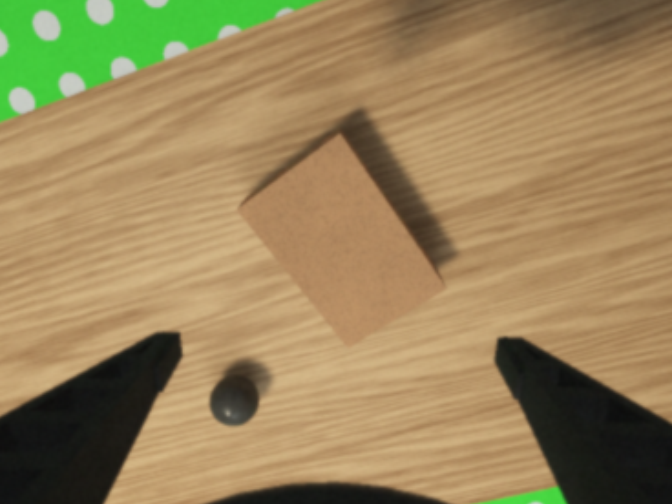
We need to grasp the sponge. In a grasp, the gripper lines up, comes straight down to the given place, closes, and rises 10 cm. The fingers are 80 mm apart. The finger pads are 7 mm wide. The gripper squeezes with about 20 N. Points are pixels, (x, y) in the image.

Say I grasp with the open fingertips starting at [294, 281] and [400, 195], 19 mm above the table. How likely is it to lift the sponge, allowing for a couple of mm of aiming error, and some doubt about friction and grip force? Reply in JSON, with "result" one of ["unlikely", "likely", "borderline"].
{"result": "likely"}
